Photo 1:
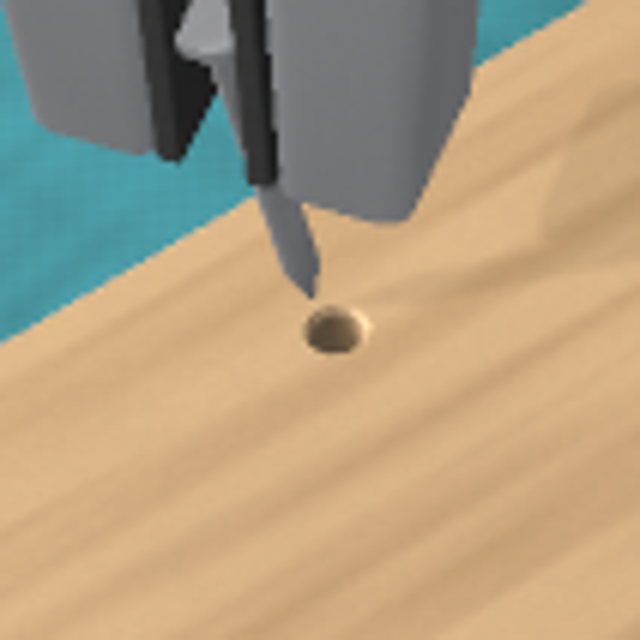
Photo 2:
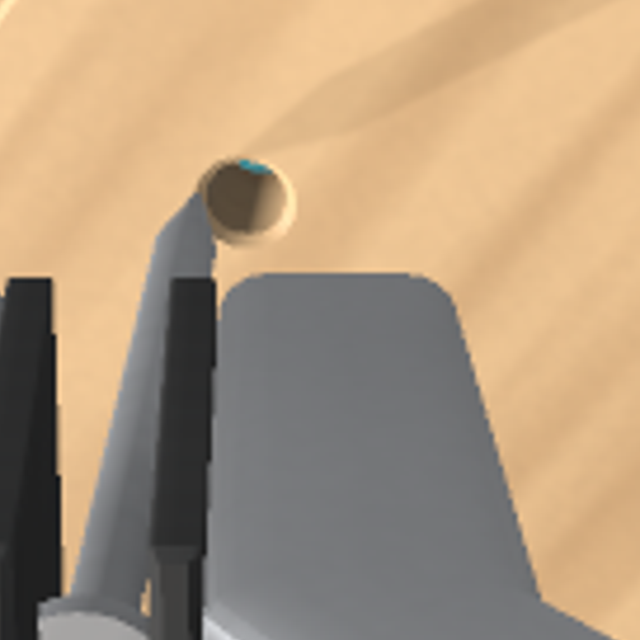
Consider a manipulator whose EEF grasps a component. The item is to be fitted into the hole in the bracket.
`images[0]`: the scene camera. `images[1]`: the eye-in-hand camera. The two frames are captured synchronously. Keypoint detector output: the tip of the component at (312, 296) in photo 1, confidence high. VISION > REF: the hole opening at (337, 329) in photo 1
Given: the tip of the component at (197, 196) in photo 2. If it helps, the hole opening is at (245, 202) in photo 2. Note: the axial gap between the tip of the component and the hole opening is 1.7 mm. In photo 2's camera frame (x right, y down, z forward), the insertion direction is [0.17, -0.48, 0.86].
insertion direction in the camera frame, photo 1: [0.01, 0.49, 0.87]
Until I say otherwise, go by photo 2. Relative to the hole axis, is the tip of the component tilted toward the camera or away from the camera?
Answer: toward
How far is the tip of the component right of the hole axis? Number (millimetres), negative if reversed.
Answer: -2.1
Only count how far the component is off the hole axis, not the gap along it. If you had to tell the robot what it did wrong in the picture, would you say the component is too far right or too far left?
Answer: I'd say it's too far left.
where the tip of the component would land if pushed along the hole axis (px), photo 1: (315, 312)
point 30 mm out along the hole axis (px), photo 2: (153, 572)
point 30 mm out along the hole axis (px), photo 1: (269, 15)
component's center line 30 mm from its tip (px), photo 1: (218, 24)
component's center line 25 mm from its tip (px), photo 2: (113, 566)
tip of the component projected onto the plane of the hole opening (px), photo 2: (201, 179)
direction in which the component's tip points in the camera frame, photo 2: [0.16, -0.59, 0.79]
